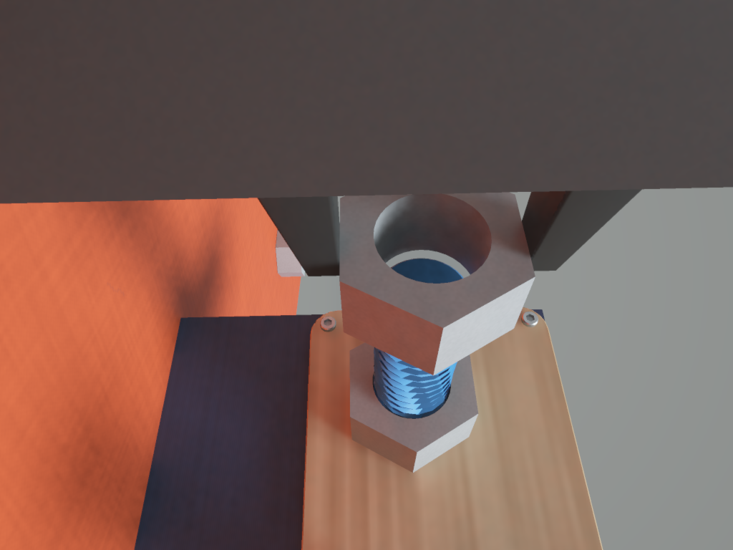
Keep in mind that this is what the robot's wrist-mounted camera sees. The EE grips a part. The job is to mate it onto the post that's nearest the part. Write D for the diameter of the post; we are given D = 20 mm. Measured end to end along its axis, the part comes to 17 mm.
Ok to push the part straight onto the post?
Yes. It's lined up and straight, so guide it straight on.
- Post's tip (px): (423, 294)
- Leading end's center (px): (424, 290)
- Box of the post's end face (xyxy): [378, 258, 469, 333]
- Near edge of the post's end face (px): (418, 333)
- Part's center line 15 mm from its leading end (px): (431, 242)
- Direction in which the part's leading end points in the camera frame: [0.01, 0.58, 0.81]
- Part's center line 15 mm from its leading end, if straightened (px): (431, 242)
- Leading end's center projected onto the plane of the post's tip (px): (423, 294)
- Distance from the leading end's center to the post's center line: 0 mm
